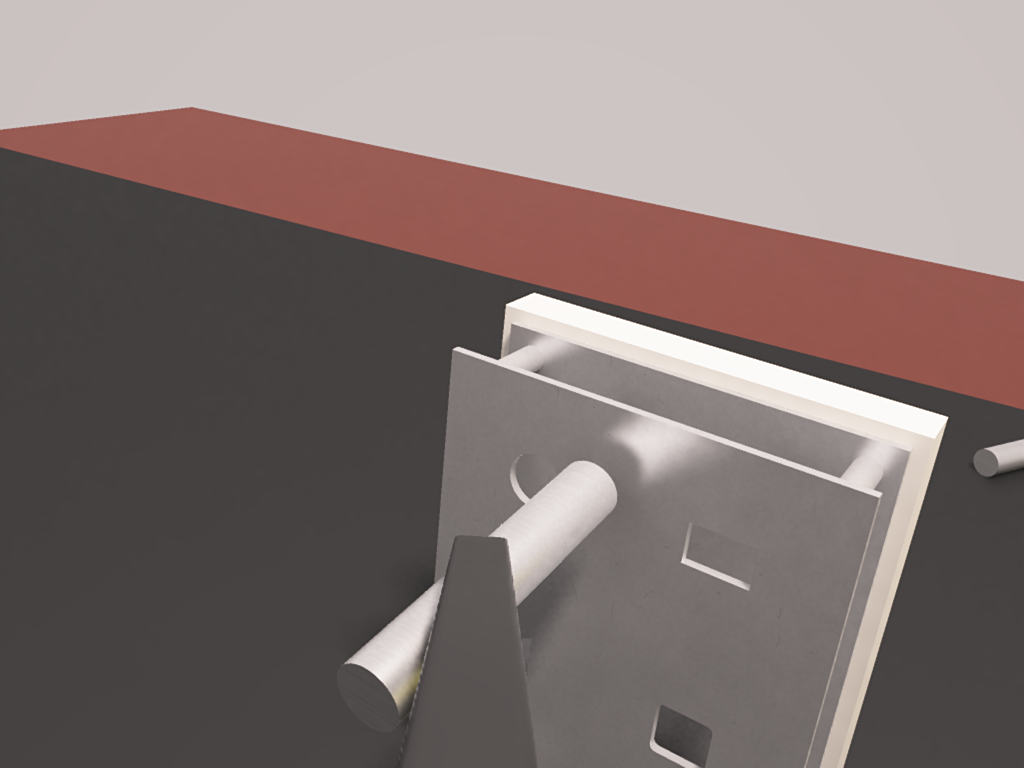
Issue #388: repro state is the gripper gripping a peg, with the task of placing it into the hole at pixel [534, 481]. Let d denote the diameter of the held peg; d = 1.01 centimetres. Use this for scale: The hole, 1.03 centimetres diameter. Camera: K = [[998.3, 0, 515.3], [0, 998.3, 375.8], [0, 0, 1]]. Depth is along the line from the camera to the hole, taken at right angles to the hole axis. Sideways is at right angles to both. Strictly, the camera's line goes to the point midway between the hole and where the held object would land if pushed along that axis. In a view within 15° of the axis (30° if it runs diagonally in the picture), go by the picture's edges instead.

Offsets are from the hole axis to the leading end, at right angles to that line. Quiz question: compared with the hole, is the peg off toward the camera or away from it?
Toward it

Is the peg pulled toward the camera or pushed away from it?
pulled

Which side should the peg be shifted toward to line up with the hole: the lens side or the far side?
the far side

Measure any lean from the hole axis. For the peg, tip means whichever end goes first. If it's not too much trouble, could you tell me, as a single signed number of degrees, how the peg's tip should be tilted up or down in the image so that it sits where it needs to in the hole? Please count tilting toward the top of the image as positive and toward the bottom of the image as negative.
-4°

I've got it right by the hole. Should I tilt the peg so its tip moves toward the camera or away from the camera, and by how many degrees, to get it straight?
Tip away from the camera, 6°
